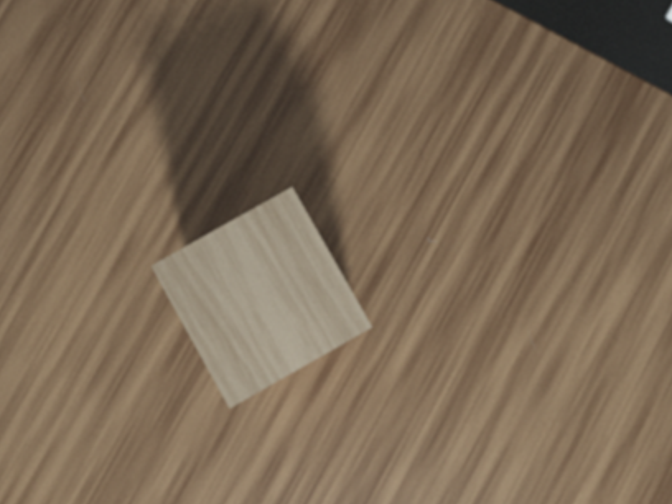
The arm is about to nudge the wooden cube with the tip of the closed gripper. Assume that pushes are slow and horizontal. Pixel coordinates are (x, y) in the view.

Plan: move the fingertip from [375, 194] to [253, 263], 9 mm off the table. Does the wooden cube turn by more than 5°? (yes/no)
yes
